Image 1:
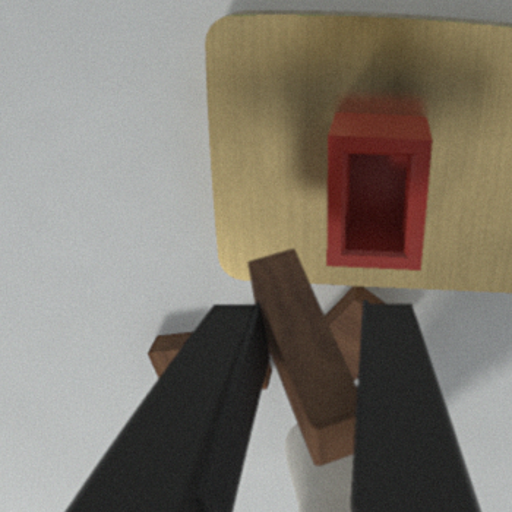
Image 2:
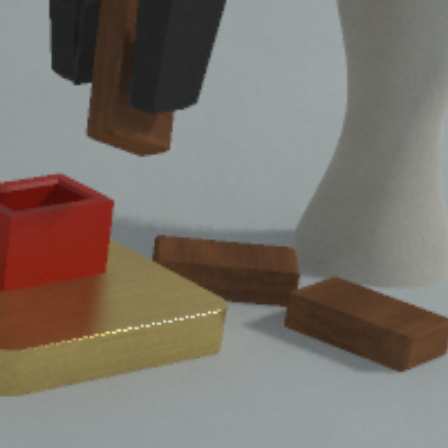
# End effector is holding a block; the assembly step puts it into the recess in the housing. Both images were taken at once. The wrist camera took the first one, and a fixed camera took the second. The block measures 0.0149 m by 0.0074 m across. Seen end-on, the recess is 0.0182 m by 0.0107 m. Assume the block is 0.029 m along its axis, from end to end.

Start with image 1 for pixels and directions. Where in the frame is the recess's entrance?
(376, 206)
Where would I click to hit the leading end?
(273, 282)
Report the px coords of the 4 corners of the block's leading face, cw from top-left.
(251, 260), (289, 249), (293, 301), (259, 311)
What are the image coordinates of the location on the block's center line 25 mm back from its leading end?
(329, 417)
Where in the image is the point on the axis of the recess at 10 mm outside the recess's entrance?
(375, 231)
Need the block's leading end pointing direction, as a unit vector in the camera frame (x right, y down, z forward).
[-0.40, -0.74, 0.54]
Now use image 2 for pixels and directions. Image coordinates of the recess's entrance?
(36, 194)
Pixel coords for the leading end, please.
(127, 145)
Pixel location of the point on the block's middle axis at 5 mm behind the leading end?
(130, 119)
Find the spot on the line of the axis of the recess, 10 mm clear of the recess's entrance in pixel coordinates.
(42, 145)
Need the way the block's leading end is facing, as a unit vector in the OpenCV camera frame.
[-0.12, 0.99, -0.10]
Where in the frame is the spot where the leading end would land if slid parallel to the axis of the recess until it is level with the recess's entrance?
(119, 215)
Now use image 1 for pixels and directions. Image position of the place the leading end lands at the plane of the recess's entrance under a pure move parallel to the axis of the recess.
(286, 242)
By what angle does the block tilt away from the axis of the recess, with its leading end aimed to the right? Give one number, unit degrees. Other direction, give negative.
-28
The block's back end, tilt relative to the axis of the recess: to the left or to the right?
Right
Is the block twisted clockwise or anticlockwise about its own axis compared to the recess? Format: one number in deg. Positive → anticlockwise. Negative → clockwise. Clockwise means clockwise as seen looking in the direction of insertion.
4
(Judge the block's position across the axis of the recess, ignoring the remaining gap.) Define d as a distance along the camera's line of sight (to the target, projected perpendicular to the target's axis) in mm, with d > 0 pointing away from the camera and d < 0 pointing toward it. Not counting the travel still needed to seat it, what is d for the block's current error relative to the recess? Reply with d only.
10
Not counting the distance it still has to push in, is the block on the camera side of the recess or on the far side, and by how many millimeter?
On the far side, 10 mm.
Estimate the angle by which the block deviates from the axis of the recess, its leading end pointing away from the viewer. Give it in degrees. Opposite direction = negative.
-18
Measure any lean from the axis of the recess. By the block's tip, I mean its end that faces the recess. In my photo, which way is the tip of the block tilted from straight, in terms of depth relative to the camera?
Toward the camera
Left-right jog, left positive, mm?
-14 mm
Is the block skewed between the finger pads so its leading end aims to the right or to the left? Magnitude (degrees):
Left, 24 degrees
